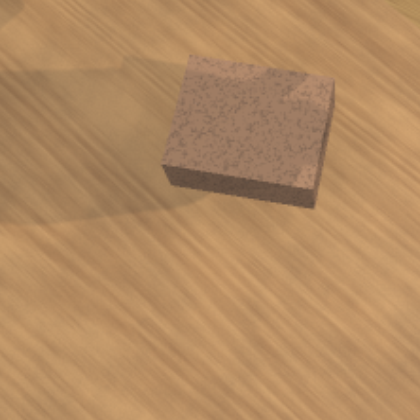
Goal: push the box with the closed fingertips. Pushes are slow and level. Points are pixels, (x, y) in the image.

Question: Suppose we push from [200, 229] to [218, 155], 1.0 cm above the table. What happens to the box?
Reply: It slides, and turns clockwise by about 25° (seen from above).
